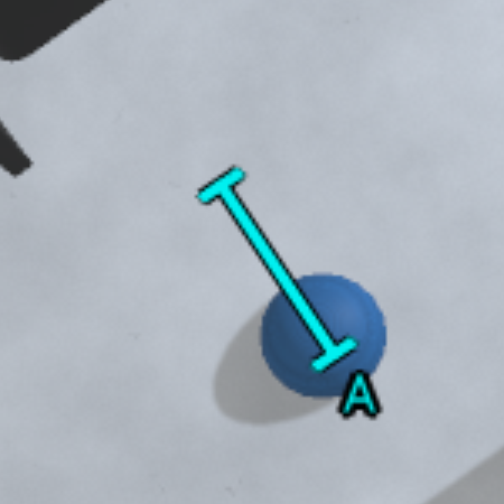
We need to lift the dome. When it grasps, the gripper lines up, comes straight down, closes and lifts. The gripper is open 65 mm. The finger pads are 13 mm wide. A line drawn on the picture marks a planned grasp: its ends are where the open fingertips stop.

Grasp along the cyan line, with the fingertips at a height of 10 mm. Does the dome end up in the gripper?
No
